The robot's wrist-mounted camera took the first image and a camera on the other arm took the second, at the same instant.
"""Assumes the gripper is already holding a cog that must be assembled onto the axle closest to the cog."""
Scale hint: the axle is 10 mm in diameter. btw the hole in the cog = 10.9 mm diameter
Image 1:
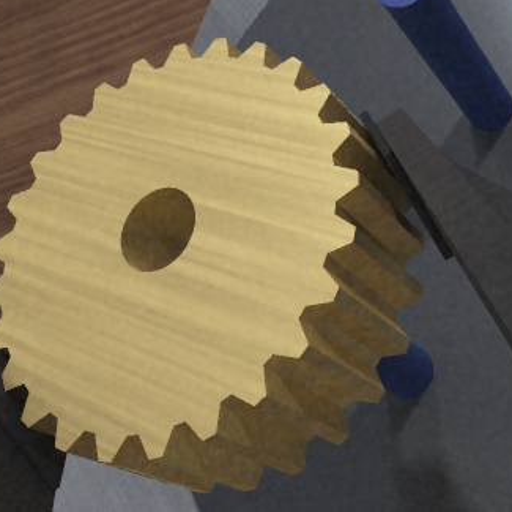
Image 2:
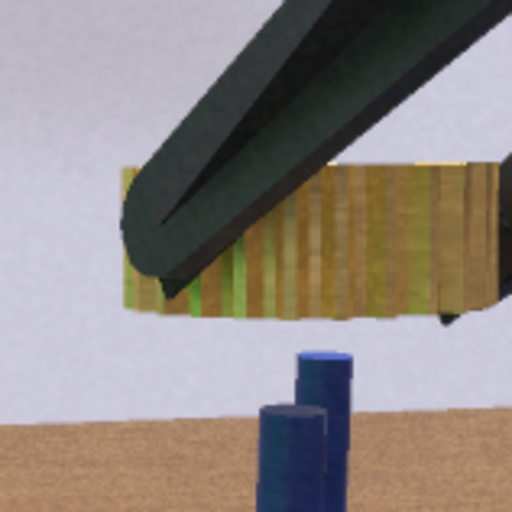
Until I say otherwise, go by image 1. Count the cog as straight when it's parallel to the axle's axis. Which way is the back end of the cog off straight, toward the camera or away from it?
Away from the camera, by 3°.

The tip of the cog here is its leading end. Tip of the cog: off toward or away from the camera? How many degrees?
Toward, 3°

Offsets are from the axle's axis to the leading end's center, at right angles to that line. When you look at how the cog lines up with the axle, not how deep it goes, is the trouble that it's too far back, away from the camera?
No

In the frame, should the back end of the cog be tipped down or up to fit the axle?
down

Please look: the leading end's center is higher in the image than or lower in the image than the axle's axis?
Lower

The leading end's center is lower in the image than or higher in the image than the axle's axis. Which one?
Lower
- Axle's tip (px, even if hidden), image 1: (287, 299)
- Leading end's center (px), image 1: (241, 283)
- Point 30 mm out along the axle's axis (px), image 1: (181, 237)
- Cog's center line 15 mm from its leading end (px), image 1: (180, 244)
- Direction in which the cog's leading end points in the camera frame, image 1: [0.46, 0.48, 0.75]
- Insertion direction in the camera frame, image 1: [0.44, 0.44, 0.79]
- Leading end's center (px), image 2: (308, 304)
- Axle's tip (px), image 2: (293, 409)
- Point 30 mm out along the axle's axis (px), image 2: (301, 205)
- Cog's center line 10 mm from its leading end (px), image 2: (308, 235)
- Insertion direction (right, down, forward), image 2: [-0.02, 0.98, 0.18]
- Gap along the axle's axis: 15.9 mm
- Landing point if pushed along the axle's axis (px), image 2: (303, 412)
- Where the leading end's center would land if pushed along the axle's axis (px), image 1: (293, 312)

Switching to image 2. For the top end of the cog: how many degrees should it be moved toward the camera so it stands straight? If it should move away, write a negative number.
+2°

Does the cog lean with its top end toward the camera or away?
away
